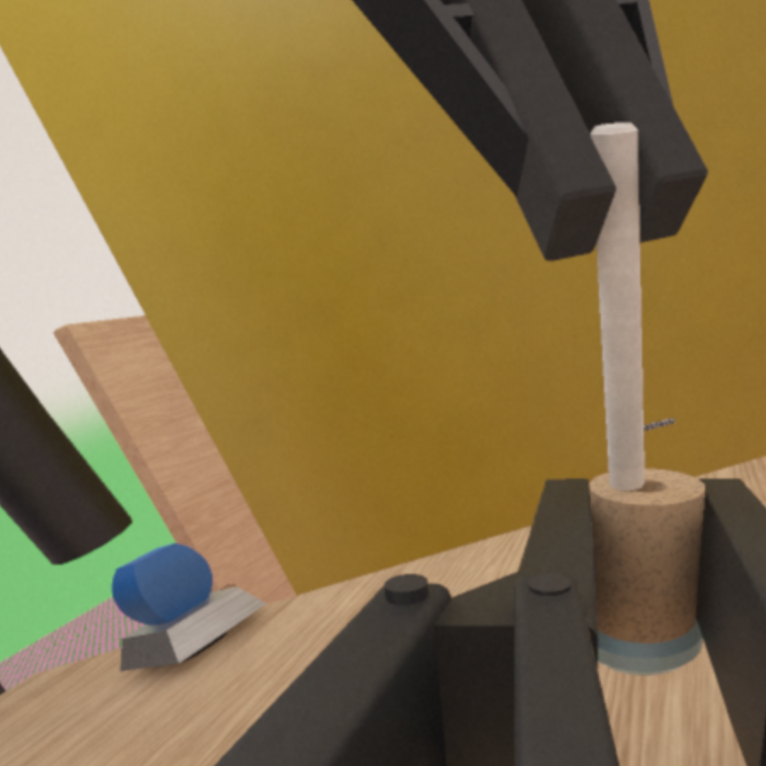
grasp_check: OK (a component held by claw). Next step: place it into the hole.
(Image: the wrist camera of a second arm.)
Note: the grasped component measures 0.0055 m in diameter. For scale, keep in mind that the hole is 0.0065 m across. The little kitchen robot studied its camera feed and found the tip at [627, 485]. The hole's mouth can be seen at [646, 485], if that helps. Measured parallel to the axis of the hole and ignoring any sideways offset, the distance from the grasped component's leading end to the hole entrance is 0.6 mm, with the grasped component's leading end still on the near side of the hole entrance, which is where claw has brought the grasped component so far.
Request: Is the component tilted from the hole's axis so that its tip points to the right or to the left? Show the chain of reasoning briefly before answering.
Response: Tip at [627, 485]
30 mm back along its center line: [619, 289]
If it were straight, that would be at [631, 281]
The difference has a component of 11.0 px to the left
At about 7.33 px/mm, that's 11.0 / 7.33 = 1.5 mm
Its tail end leans asin(1.5 / 30) = 3° that way, so its tip points to the right
Final answer: right
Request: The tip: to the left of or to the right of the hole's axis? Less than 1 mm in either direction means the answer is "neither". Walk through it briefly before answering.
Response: Tip at [627, 485], hole at [646, 485]
Gap along the axis ≈ 0.6 mm
Pushed straight in, it lands at [627, 488]
Its miss has a component of 19.7 px to the left
Scale that way ≈ 6.31 px/mm
Offset = 19.7 / 6.31 = 3.1 mm
Final answer: left
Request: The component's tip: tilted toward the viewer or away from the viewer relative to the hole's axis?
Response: away
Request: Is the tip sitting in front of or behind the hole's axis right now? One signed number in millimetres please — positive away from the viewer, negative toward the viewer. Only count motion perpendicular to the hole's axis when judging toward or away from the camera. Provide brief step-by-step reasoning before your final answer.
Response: Tip at [627, 485], hole at [646, 485]
Gap along the axis ≈ 0.6 mm
Pushed straight in, it lands at [627, 488]
Its miss has a component of 3.5 px toward the viewer
Scale that way ≈ 1.98 px/mm
Offset = 3.5 / 1.98 = 1.8 mm
Final answer: -1.8
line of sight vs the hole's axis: 72 degrees
